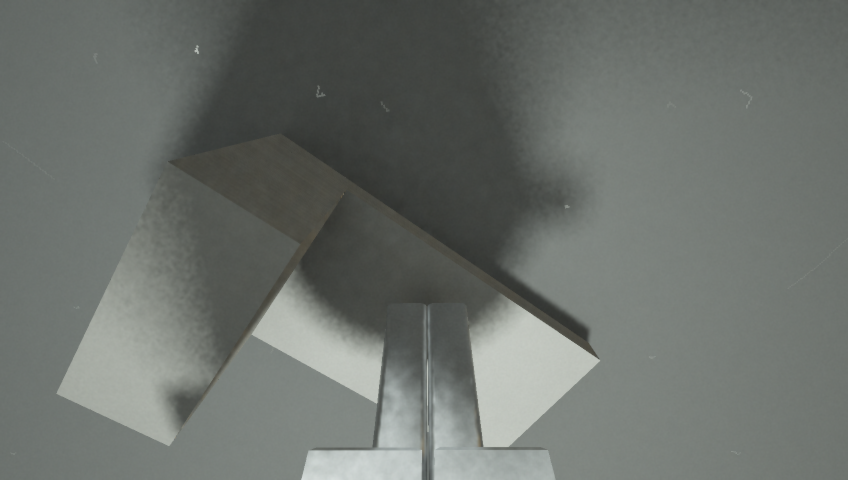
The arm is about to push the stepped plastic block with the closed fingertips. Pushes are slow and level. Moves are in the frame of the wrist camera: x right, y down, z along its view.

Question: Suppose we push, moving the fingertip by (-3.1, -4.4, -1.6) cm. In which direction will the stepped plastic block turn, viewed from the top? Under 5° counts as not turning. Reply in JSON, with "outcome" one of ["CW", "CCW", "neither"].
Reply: {"outcome": "CCW"}
